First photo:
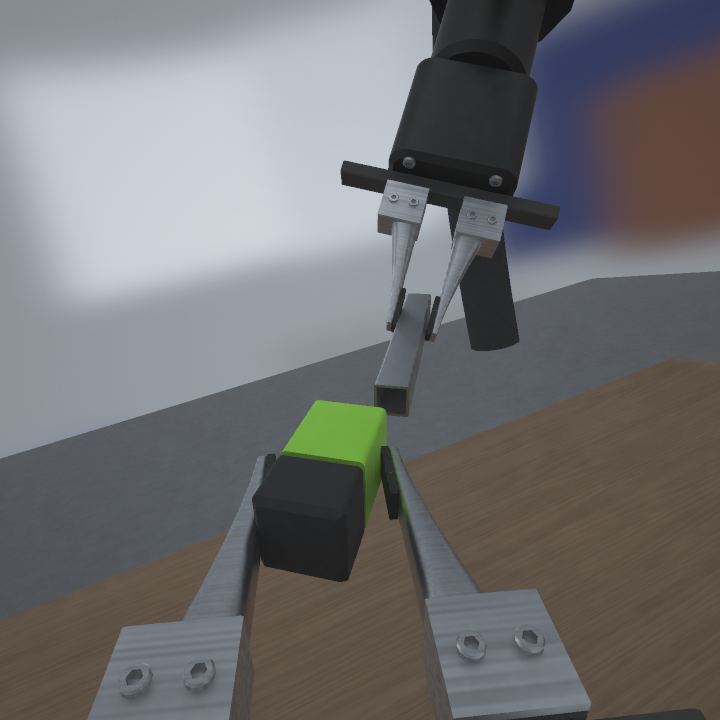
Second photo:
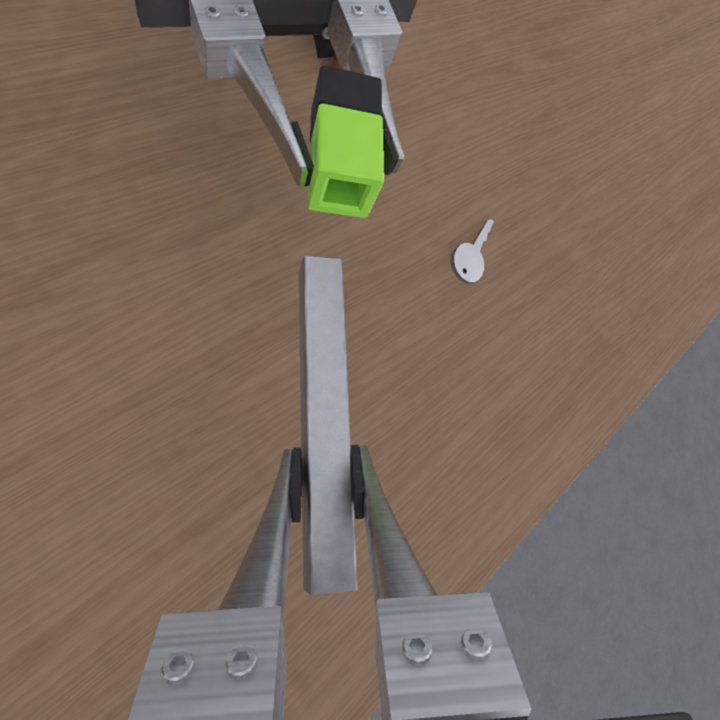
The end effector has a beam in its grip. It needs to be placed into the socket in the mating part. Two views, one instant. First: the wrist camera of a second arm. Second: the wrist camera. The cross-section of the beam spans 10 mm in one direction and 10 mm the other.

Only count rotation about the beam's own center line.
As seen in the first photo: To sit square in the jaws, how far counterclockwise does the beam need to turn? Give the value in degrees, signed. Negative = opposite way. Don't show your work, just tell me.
-12
